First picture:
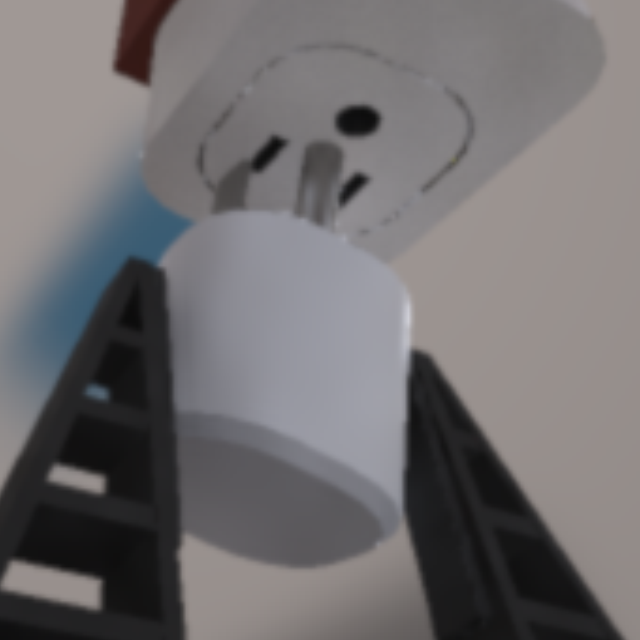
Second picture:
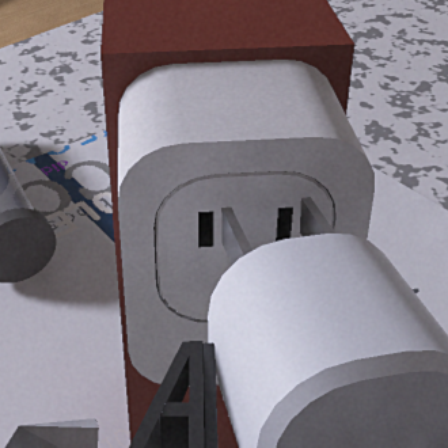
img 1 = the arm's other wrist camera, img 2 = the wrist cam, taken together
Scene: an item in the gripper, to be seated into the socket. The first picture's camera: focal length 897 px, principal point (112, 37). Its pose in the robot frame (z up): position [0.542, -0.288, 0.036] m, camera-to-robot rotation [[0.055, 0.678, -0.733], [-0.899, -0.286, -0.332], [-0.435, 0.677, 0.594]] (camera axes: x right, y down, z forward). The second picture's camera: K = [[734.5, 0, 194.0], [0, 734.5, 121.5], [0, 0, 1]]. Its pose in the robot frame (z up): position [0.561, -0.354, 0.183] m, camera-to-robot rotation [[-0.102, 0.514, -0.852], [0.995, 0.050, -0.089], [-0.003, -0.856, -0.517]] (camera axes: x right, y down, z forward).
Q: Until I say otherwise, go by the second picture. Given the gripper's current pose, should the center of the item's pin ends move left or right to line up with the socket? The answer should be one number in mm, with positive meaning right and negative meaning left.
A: -3.4

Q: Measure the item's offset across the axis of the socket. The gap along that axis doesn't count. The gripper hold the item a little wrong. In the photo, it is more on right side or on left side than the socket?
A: Right side

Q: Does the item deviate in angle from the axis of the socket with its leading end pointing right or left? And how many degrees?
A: left, 8 degrees

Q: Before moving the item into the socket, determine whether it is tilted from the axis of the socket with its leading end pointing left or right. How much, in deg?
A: left, 8 degrees

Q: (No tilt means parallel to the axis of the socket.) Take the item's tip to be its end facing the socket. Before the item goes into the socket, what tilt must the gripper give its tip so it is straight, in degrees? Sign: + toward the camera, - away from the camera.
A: +6°

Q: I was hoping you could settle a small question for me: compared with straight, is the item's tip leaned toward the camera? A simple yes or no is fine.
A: No

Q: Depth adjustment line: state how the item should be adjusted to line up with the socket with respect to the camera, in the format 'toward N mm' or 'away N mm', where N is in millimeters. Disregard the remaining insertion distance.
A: away 2.8 mm

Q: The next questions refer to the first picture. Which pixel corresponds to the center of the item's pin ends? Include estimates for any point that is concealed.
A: (298, 174)

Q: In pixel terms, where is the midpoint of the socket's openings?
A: (330, 149)

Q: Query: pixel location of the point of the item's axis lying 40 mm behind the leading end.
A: (247, 485)

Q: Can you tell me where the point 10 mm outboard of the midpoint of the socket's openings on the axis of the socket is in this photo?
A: (336, 208)

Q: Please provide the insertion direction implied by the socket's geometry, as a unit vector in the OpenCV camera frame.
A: [0.11, -0.61, 0.78]

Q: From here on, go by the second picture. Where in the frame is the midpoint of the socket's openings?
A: (244, 251)

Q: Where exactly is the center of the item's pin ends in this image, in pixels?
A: (264, 246)

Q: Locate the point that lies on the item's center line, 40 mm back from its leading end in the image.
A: (369, 444)

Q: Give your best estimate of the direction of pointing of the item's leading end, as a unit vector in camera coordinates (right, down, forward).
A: [-0.20, -0.39, 0.90]

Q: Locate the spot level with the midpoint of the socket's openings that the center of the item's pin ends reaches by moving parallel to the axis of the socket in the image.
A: (261, 234)

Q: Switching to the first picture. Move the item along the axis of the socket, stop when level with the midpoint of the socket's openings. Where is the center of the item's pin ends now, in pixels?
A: (297, 157)
